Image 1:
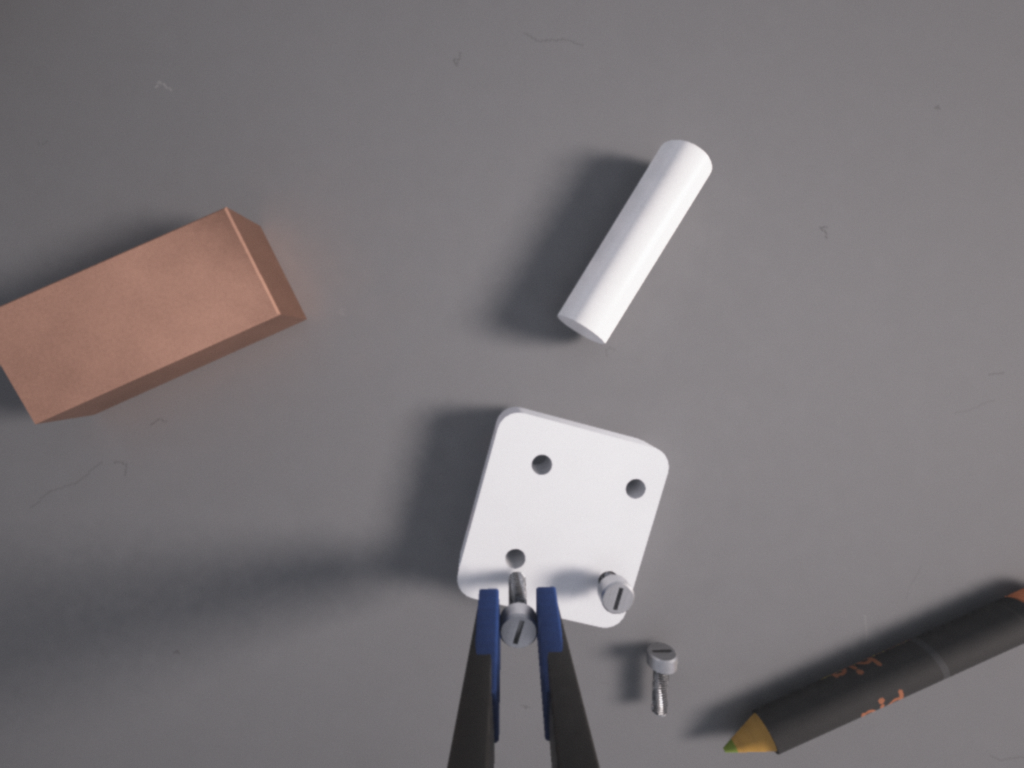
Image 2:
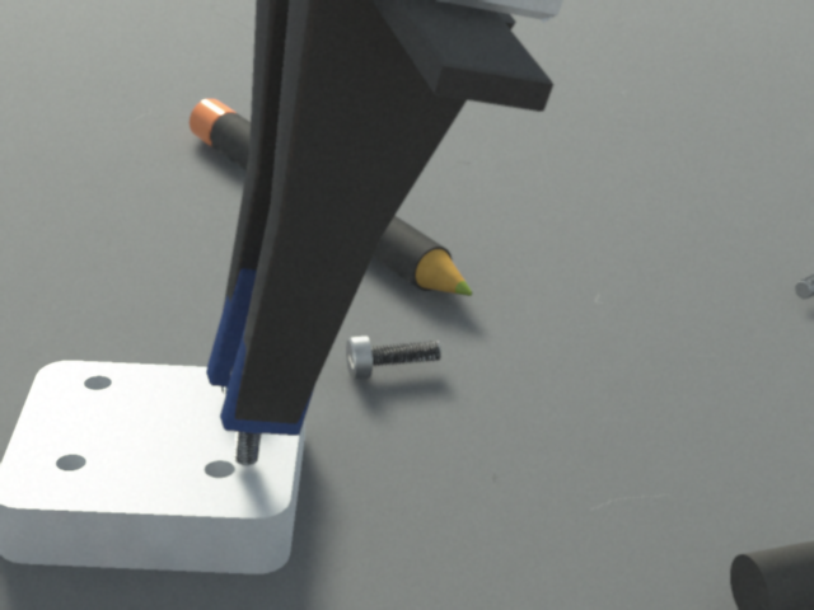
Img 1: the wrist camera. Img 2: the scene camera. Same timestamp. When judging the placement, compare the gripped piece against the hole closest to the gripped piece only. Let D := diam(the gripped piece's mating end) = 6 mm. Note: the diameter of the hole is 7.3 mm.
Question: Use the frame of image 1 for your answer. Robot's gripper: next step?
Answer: Tilt the gripped piece's back end 4° to the right and 5° nearer to the camera, pivoting on its tip. Shift the gripped piece 6 mm nearer to the camera. Then guide it straight in.
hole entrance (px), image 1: [515, 558]
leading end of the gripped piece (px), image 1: [517, 578]
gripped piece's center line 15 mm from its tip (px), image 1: [517, 608]
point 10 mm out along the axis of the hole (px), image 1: [517, 573]
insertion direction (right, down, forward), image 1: [-0.06, -0.07, 1.00]
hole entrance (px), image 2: [219, 469]
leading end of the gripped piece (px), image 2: [245, 459]
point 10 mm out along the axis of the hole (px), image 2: [218, 433]
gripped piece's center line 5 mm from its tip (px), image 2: [247, 442]
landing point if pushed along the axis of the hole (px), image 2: [246, 465]
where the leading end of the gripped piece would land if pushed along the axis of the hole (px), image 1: [516, 576]
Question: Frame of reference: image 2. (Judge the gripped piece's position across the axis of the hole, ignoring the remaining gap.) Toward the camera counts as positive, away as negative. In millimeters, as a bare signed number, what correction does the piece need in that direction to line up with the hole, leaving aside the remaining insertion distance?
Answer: 1
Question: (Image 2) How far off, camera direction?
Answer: 1 mm too far from the camera.
